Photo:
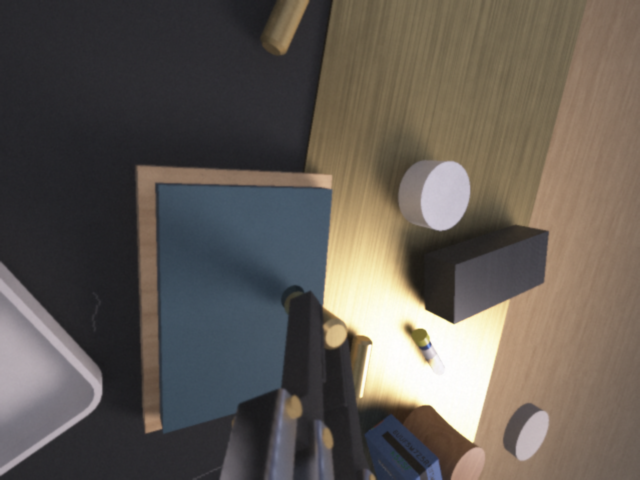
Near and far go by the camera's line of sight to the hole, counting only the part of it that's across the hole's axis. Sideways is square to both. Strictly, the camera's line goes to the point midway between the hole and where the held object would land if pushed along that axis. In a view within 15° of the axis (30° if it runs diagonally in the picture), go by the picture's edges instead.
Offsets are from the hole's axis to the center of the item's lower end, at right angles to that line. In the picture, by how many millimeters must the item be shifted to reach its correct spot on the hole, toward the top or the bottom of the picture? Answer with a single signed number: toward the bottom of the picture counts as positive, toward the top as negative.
-1 mm
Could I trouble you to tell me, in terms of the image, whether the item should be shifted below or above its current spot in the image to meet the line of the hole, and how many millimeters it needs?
Above, 1 mm
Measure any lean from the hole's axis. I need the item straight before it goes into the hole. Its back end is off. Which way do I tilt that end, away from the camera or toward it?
Away from the camera.
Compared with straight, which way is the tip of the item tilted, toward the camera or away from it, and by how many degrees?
Away from the camera, 3.6°
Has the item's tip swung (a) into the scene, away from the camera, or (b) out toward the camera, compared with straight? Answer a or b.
a
